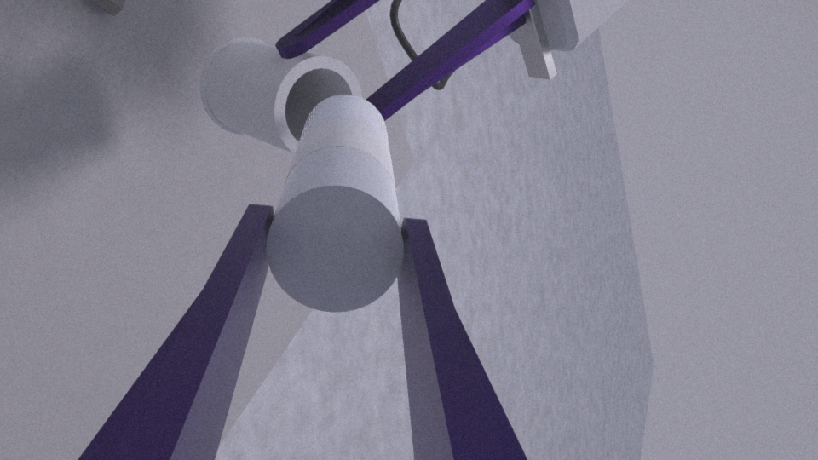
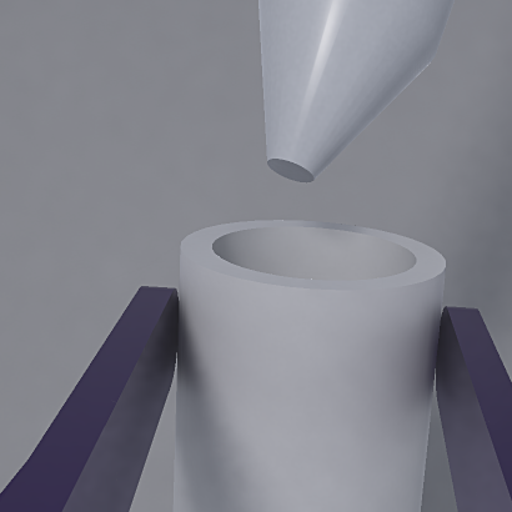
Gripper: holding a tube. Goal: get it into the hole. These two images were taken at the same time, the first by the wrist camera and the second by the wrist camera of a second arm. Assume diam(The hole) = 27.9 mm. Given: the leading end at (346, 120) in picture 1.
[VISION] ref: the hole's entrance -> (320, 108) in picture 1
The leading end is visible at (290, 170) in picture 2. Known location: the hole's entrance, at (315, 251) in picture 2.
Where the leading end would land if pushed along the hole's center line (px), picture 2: (285, 252)
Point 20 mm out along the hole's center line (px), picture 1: (352, 118)
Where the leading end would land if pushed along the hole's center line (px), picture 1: (329, 115)

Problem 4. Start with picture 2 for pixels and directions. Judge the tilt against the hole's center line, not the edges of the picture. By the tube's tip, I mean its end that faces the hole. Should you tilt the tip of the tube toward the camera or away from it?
away

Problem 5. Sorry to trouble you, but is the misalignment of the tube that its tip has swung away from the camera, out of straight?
No
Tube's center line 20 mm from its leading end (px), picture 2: (339, 42)

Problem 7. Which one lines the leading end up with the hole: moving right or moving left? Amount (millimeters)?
Right, 4.0 mm

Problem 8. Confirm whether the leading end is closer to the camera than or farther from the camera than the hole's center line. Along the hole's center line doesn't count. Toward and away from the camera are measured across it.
Closer

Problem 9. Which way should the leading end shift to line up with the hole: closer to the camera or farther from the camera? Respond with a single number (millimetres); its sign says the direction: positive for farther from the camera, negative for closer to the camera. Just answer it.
+1.9
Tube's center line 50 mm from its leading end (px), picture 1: (343, 157)
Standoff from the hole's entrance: 11.2 mm
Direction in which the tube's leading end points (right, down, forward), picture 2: [-0.30, 0.92, -0.27]

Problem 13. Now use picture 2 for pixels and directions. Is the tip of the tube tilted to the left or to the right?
The tip is tilted to the left.
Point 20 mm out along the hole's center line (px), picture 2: (325, 104)
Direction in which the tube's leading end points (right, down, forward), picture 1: [-0.06, -0.35, 0.94]

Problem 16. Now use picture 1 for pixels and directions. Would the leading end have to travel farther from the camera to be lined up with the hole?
No

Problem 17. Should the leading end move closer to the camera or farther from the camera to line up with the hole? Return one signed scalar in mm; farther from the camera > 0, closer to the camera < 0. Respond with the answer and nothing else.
-4.2
